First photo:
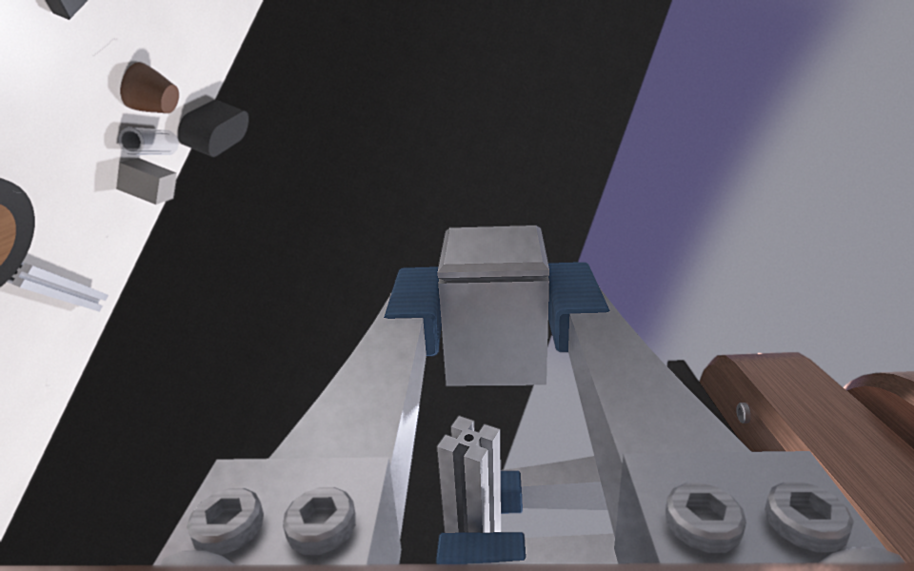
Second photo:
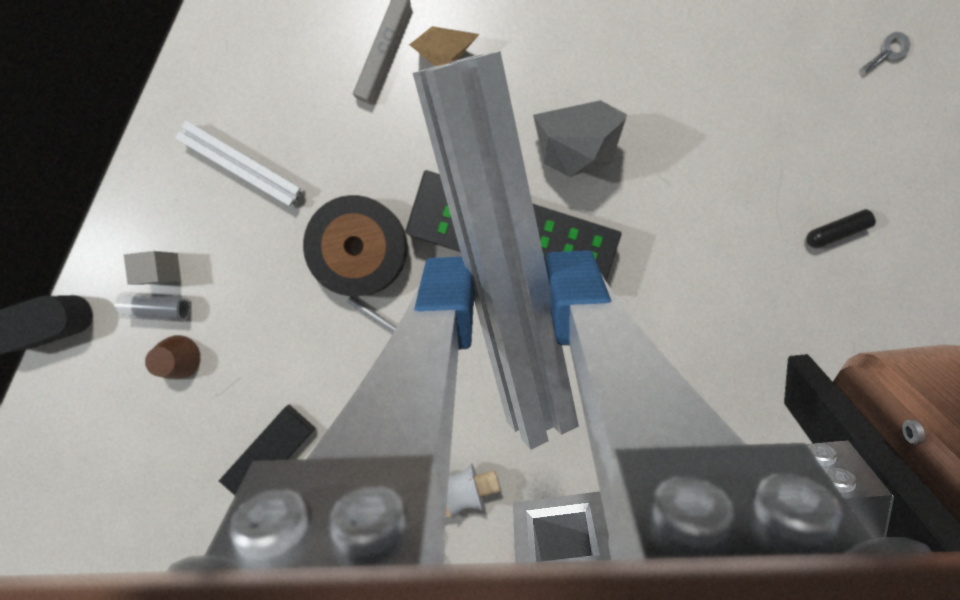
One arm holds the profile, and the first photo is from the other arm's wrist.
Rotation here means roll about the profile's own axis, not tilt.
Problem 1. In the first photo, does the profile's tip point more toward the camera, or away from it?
toward
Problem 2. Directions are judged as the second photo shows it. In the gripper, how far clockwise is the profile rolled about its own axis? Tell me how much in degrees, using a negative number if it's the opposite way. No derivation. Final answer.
-24
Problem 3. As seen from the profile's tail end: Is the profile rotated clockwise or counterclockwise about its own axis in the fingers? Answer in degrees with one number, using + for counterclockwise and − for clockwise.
+24
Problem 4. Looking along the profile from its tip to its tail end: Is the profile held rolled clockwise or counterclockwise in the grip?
clockwise
